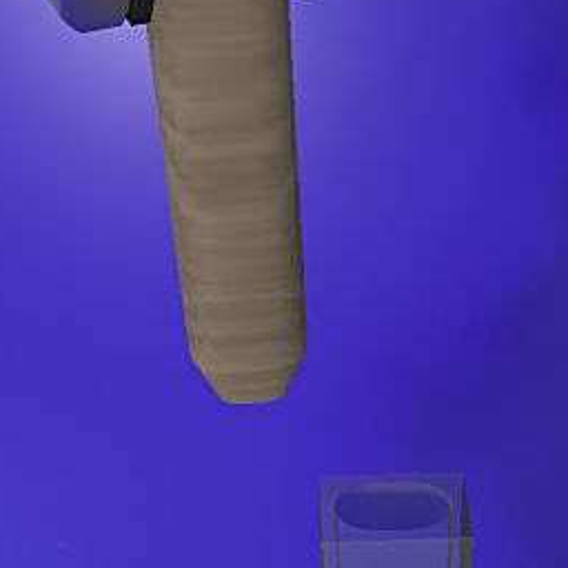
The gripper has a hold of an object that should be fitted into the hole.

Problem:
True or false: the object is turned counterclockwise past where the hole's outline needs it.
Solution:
True
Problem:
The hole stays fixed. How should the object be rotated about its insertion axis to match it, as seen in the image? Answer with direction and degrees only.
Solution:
clockwise 8.1 degrees
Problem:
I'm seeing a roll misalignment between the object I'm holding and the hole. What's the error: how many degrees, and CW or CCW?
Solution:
8.1° CCW
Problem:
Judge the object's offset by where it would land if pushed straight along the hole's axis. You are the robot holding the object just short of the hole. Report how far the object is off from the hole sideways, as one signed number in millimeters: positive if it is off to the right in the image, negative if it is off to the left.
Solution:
-11.9 mm
